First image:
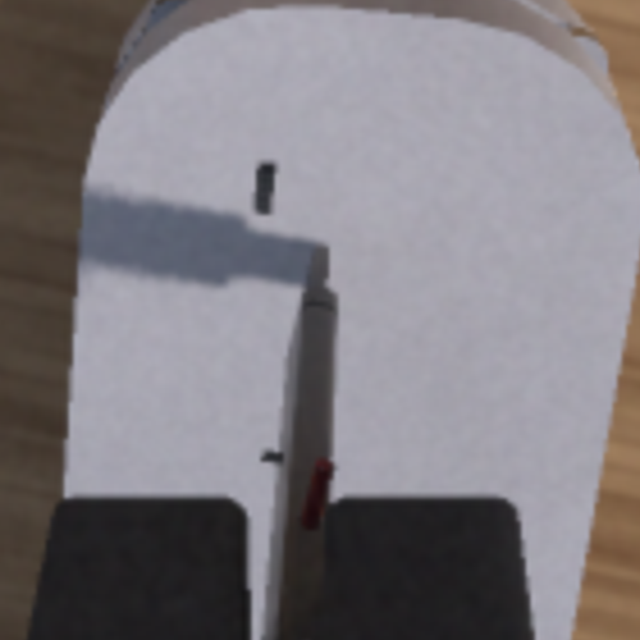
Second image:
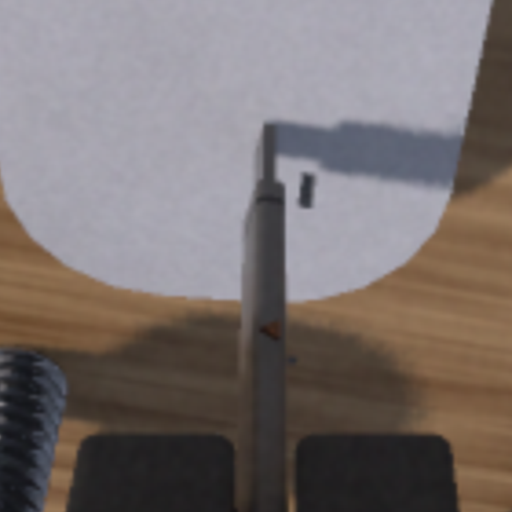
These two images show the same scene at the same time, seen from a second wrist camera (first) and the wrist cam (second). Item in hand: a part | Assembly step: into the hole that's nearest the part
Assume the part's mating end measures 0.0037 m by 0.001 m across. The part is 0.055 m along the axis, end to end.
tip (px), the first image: (316, 267)
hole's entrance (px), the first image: (264, 188)
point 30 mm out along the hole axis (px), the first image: (234, 507)
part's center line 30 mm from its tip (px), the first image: (296, 581)
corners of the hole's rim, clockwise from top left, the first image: (257, 161), (276, 163), (271, 214), (252, 213)
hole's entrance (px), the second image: (307, 190)
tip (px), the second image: (264, 138)
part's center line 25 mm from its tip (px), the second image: (262, 410)
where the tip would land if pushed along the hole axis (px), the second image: (264, 136)
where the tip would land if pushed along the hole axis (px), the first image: (316, 265)

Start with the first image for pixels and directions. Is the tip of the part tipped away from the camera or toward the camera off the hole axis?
away

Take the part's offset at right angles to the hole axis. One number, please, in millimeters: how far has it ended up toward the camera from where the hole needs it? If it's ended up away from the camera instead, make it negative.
-5.8 mm

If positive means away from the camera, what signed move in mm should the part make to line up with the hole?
-5.8 mm

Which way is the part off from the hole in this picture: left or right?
right

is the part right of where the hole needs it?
yes

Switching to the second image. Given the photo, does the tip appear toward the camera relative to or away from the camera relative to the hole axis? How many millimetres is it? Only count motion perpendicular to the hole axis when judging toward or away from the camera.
toward, 6.0 mm

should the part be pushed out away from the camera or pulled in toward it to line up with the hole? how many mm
pushed out away from the camera, 6.0 mm
